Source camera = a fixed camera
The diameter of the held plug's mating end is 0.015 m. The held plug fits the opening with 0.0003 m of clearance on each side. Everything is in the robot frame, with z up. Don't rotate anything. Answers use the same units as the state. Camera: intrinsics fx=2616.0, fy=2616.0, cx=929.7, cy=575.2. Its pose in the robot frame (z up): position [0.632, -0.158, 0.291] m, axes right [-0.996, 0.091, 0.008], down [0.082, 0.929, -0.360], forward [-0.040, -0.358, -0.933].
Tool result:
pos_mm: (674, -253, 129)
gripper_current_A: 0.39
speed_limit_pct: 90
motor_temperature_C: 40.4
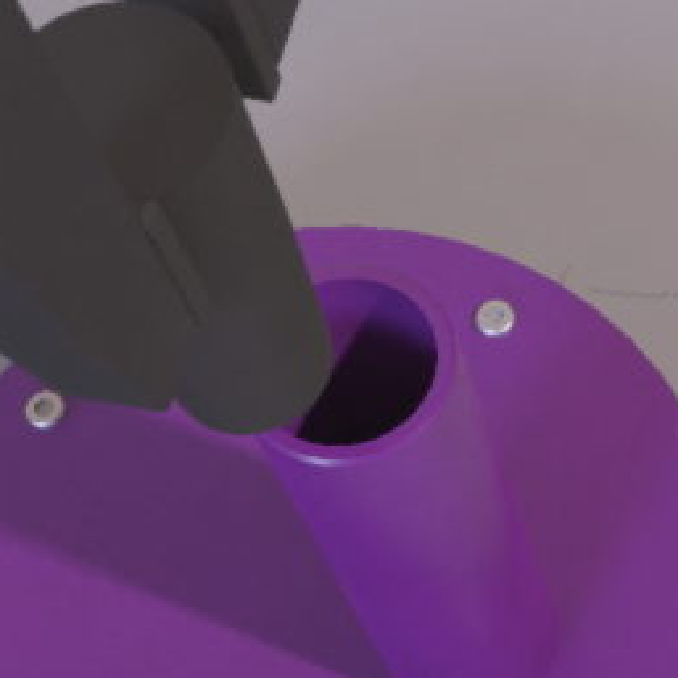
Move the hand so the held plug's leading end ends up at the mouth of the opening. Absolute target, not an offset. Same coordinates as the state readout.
(669, -257, 119)
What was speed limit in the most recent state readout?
90%
